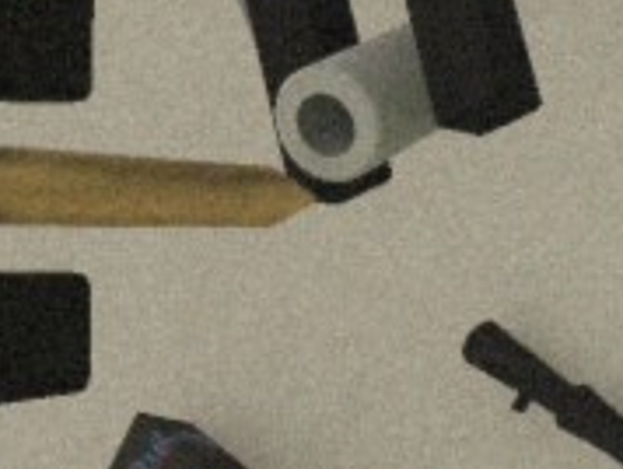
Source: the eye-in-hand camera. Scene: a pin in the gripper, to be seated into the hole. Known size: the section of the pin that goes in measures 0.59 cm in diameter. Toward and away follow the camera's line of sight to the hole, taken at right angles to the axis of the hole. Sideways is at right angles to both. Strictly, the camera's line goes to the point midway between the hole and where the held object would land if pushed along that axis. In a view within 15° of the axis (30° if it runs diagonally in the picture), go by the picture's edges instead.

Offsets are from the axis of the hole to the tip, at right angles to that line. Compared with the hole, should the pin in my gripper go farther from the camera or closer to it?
It should go closer to the camera.
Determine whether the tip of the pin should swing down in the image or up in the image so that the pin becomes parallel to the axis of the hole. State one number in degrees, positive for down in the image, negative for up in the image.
-17
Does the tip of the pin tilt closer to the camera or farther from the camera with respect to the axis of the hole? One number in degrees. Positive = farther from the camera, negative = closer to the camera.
+11
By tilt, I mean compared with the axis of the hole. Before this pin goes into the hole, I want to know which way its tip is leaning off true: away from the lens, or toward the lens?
Away from the lens
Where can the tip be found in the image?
(313,198)
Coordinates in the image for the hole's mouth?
(325,125)
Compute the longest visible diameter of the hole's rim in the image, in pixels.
68
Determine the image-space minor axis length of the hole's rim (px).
54
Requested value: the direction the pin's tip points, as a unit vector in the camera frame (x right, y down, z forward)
[0.28, -0.01, 0.96]
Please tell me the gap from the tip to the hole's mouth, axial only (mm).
0.3
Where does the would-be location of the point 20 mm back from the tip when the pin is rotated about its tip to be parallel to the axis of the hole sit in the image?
(190,270)
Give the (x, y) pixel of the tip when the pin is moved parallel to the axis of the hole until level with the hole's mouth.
(314,197)
